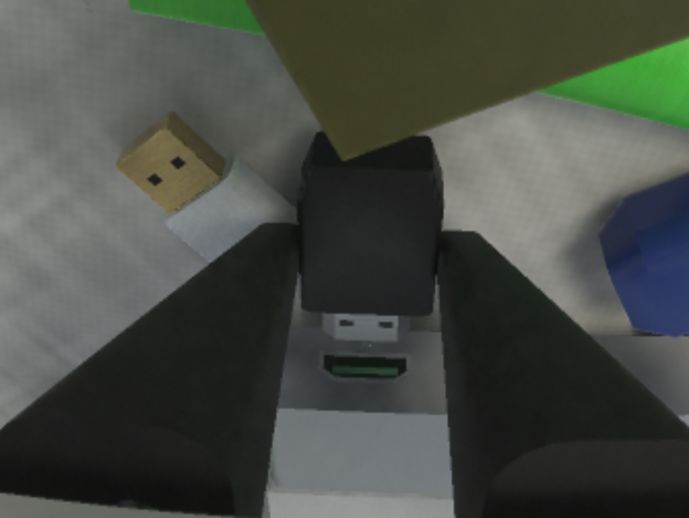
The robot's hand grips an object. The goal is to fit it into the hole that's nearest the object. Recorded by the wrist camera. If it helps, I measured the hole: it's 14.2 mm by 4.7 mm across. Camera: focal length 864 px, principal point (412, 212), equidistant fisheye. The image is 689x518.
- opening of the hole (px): (365, 367)
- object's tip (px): (366, 331)
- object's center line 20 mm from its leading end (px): (369, 240)
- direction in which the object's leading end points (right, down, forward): [-0.06, 0.76, 0.65]
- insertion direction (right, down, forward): [-0.06, 0.76, 0.65]
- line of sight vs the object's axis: 41.7°
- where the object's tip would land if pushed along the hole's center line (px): (365, 367)
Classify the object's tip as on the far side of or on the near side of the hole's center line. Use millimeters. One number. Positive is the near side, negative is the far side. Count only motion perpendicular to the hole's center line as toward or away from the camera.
0.0
